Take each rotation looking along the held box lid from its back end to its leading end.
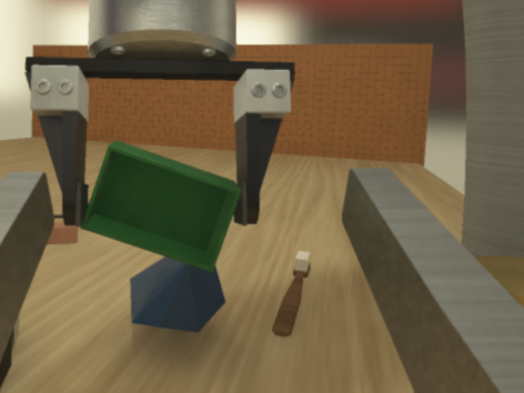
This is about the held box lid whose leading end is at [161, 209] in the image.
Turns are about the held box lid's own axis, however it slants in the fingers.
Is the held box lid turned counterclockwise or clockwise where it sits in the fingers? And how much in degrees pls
Counterclockwise, 19°

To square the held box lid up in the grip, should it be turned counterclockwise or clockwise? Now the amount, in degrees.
Clockwise, 19°
